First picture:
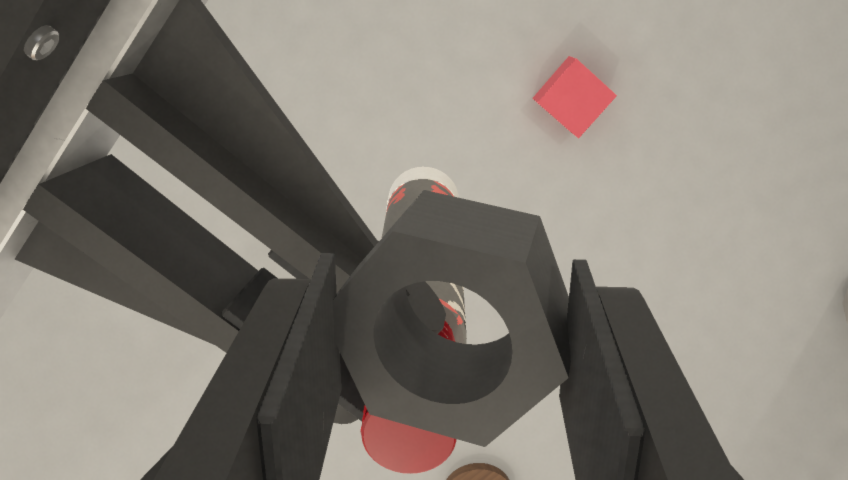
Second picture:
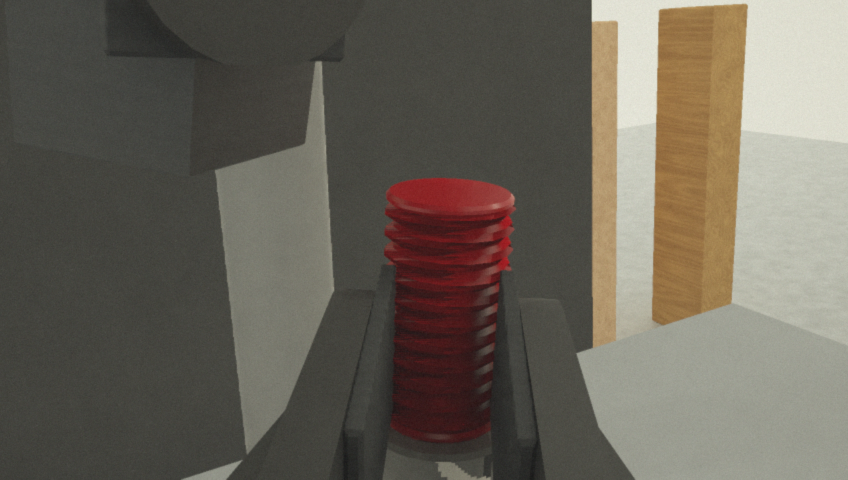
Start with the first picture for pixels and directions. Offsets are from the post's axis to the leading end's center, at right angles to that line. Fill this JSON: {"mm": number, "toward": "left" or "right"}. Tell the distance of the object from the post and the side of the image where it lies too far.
{"mm": 7.9, "toward": "right"}
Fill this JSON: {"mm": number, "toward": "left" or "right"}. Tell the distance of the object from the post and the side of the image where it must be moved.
{"mm": 7.9, "toward": "left"}
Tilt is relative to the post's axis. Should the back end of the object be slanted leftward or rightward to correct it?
It should be slanted rightward.
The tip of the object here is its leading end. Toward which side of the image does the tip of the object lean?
Right
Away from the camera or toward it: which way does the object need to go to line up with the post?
away
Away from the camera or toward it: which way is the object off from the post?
toward
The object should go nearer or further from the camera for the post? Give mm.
Further, 31.3 mm.
